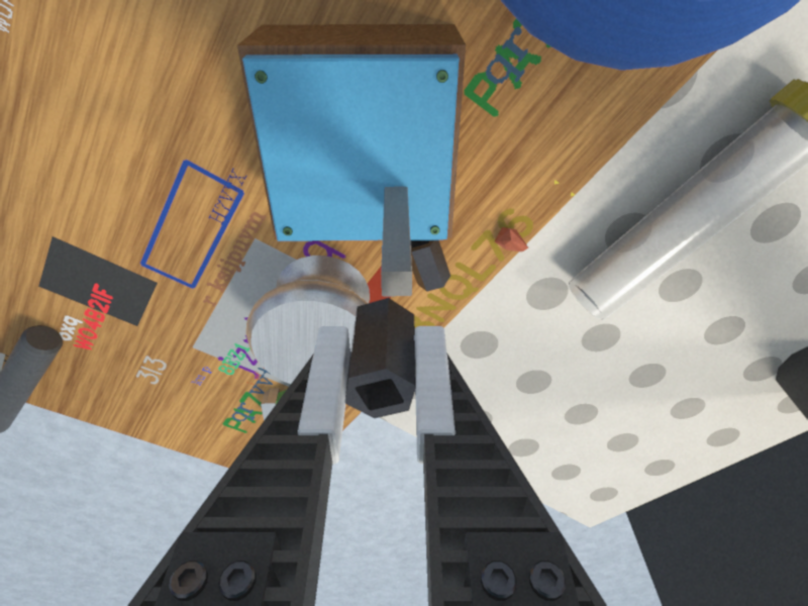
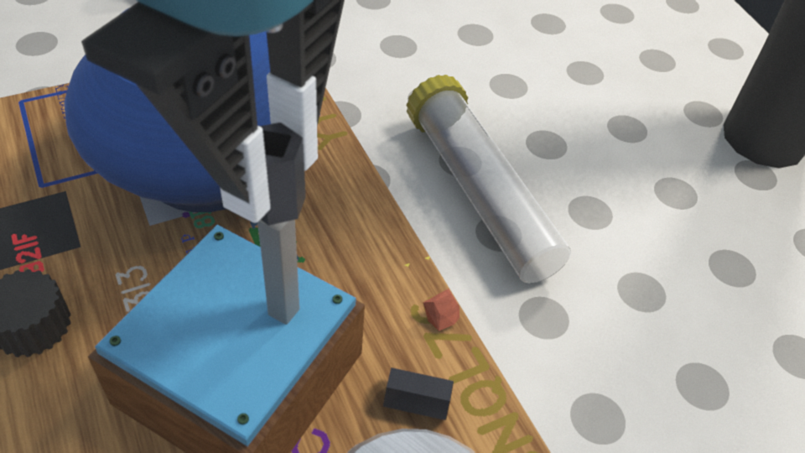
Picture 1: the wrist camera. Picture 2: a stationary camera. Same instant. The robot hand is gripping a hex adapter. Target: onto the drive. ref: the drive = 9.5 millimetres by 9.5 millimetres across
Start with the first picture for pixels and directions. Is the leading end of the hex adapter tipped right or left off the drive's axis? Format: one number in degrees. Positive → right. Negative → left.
+1

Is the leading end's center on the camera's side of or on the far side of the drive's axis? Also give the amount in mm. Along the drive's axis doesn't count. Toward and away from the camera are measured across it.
4.3 mm to the far side

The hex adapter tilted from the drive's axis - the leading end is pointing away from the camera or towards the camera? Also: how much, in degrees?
0°

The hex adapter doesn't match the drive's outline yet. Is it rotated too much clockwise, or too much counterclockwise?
It's rotated too much counterclockwise.

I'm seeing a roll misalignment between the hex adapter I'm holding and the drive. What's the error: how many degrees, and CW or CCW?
20° CCW

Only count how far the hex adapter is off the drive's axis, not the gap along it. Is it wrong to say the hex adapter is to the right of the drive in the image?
Yes

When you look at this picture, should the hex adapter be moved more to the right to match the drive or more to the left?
right
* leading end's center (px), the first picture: (383, 322)
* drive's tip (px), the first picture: (396, 284)
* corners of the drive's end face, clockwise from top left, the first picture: (380, 271), (412, 271), (411, 296), (381, 296)
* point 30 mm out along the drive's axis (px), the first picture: (397, 352)
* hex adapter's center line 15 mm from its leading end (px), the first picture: (381, 358)
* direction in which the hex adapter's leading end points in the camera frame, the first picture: [0.00, -0.63, 0.78]
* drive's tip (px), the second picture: (276, 216)
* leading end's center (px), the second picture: (277, 204)
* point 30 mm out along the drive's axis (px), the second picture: (270, 154)
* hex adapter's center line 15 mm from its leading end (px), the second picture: (274, 172)
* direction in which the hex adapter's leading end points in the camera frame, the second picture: [-0.07, 0.63, 0.77]
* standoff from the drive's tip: 13.0 mm
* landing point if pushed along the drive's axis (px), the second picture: (279, 229)
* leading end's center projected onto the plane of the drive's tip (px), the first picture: (384, 294)
